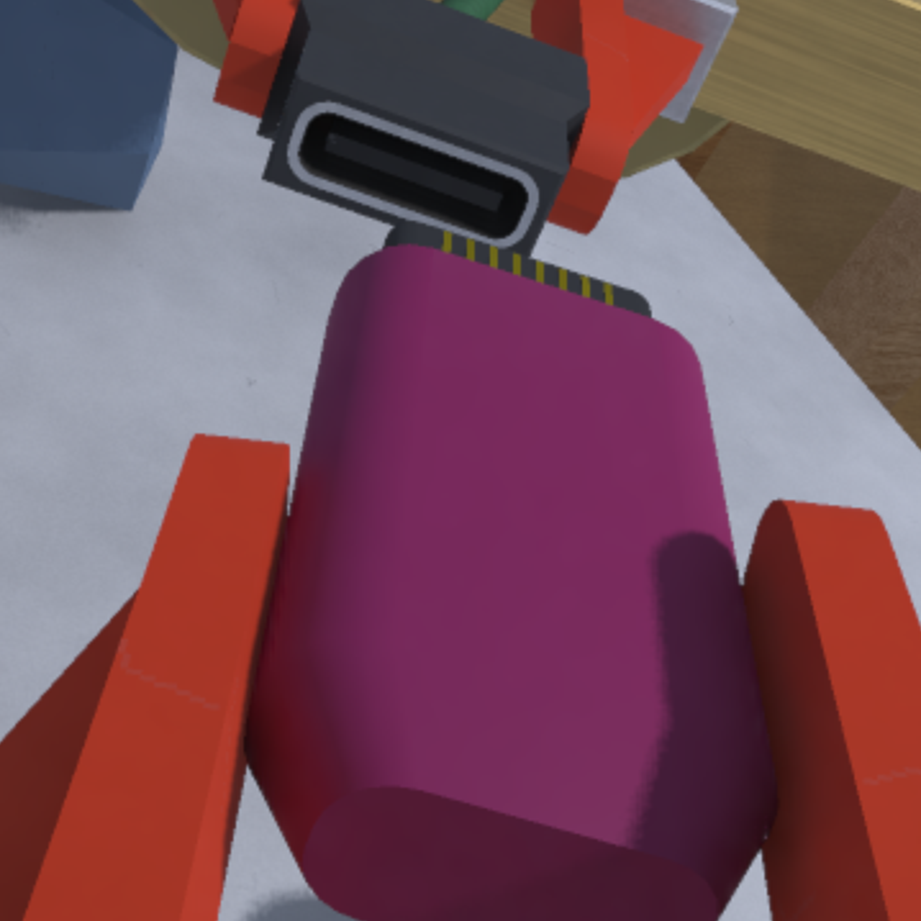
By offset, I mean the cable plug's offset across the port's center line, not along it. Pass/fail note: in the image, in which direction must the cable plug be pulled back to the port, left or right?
Left
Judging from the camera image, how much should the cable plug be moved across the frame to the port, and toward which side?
7.4 mm toward the left
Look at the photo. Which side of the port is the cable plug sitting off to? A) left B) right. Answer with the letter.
B
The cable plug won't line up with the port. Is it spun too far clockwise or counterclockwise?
It's spun 2° too far counterclockwise.
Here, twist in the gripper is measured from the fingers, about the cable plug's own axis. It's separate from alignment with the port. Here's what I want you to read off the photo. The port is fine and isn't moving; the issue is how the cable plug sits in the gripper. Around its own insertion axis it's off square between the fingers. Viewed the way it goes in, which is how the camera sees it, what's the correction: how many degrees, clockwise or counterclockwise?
12 degrees counterclockwise
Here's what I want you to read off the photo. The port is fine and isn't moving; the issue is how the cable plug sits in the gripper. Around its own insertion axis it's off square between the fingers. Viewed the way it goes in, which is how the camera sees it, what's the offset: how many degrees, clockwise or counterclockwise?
12 degrees clockwise
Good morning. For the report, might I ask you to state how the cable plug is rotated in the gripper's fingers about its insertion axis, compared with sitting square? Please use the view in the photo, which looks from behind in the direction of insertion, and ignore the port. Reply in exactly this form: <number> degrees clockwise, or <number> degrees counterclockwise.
12 degrees clockwise
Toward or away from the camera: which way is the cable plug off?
Toward the camera
